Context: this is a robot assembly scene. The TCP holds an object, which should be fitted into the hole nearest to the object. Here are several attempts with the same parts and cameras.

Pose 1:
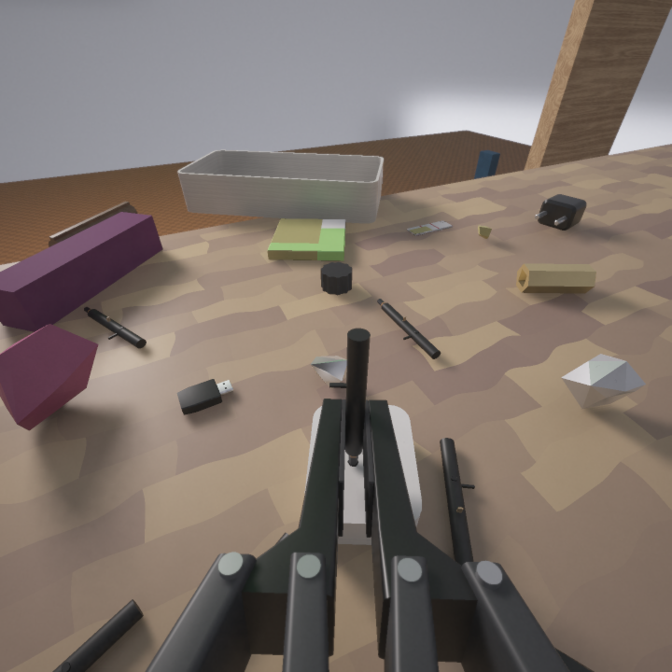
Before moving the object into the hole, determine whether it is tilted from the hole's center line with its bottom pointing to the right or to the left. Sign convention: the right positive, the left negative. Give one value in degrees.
0
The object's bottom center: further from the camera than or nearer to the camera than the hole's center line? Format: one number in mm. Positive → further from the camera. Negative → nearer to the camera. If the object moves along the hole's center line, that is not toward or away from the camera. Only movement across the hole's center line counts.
0
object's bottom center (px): (353, 461)
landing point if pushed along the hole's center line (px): (353, 461)

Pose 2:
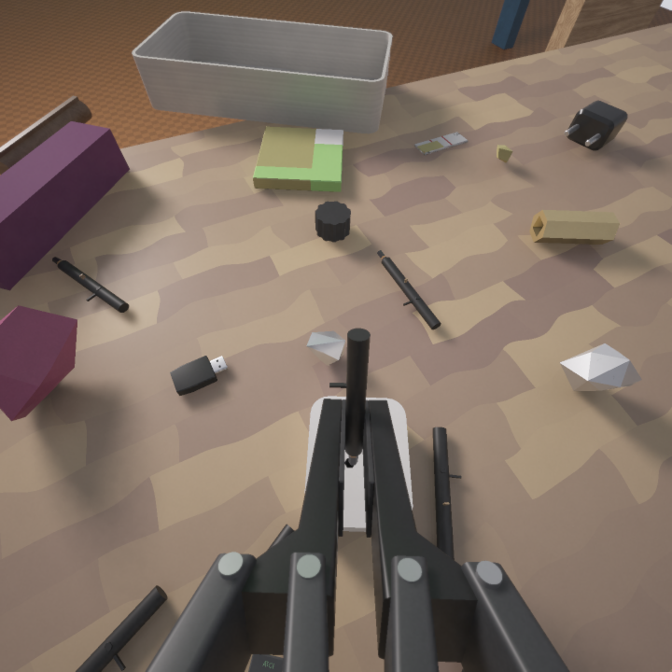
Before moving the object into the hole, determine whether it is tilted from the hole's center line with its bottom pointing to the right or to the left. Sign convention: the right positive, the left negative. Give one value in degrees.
2
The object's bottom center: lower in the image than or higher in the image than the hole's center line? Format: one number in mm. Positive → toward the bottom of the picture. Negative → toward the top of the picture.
1
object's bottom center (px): (353, 461)
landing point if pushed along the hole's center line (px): (352, 466)

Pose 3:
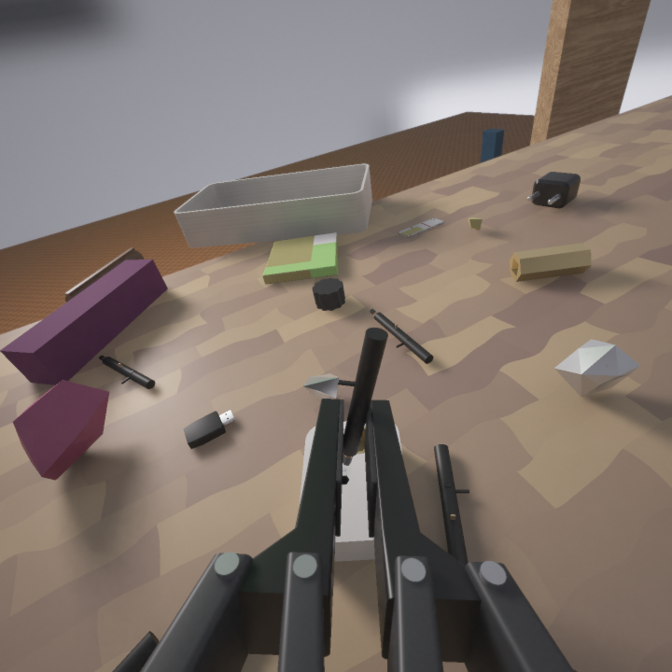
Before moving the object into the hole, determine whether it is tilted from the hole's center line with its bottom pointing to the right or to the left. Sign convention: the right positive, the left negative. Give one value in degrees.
-16
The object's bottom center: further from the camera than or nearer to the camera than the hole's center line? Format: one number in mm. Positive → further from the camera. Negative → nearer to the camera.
1
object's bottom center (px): (346, 462)
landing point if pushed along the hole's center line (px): (349, 475)

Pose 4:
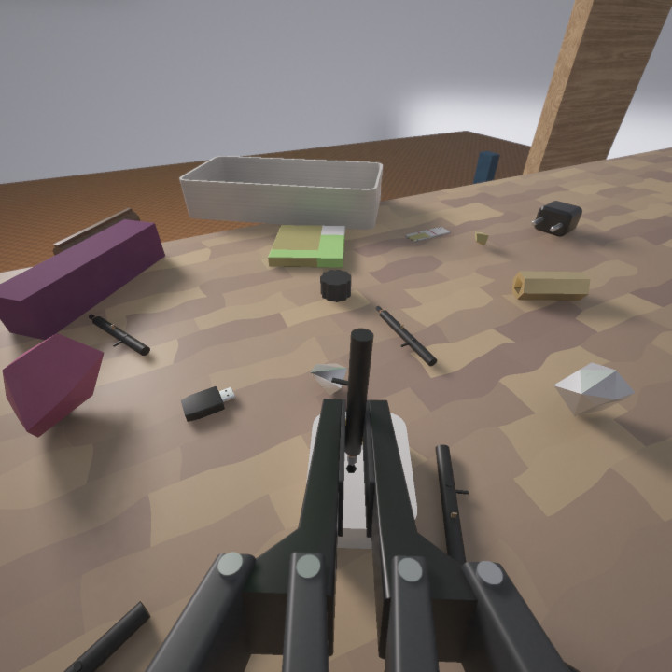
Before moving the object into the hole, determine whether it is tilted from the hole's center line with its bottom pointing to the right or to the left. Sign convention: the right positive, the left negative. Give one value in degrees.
-1
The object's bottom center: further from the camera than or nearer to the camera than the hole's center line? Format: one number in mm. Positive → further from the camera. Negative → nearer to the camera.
-1
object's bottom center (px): (351, 461)
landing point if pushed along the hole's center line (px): (351, 471)

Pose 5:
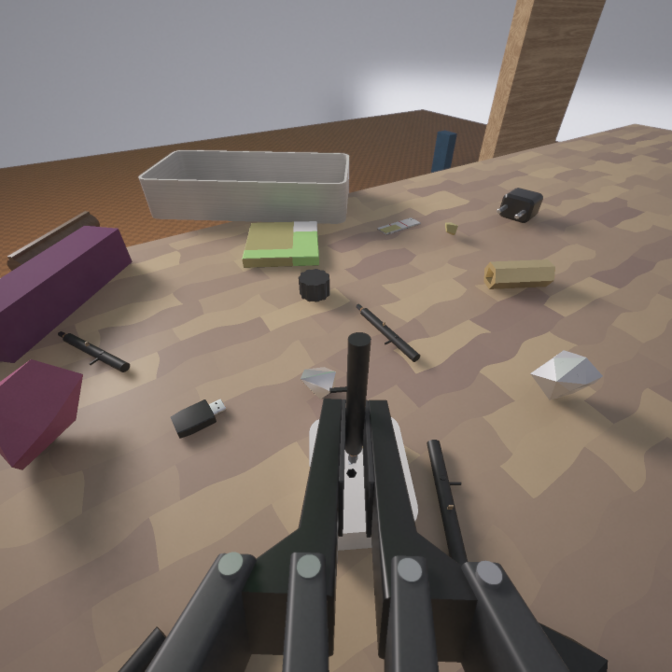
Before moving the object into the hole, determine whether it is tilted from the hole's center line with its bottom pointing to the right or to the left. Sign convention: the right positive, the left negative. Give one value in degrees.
0
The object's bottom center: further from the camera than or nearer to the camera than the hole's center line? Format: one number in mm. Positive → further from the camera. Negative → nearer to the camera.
-2
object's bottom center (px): (352, 459)
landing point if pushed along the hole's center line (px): (352, 477)
